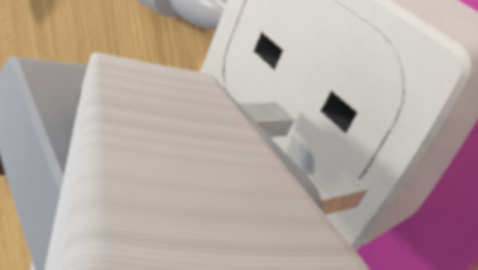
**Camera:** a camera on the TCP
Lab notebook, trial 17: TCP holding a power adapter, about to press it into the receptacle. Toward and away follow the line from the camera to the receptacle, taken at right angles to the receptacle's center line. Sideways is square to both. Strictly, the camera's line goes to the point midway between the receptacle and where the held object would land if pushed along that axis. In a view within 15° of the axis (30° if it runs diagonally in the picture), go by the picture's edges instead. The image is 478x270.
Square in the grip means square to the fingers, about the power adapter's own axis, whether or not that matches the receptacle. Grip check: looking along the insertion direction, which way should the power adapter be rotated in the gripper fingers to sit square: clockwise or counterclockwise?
Clockwise
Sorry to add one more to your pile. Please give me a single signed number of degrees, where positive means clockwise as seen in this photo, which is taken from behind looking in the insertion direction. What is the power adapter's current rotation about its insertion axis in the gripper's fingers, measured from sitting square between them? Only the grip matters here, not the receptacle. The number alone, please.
-5
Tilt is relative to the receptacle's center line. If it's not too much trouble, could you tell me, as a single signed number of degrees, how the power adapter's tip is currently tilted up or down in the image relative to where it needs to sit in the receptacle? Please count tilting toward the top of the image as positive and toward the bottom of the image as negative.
-9°
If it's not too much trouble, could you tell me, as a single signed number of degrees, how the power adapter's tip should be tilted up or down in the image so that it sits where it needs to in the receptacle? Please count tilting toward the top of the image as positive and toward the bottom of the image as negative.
+9°
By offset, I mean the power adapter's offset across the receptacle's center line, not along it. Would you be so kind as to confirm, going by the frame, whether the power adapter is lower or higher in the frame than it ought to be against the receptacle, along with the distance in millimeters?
Lower, 14 mm
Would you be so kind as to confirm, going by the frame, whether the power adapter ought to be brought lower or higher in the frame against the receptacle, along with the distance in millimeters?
Higher, 14 mm
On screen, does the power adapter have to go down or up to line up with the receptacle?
Up
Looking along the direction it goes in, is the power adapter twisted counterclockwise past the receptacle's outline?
Yes.
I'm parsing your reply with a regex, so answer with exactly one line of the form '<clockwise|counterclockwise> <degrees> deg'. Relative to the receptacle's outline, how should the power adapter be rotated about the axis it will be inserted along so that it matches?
clockwise 4 deg
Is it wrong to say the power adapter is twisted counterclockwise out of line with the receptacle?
No
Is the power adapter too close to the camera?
Yes.
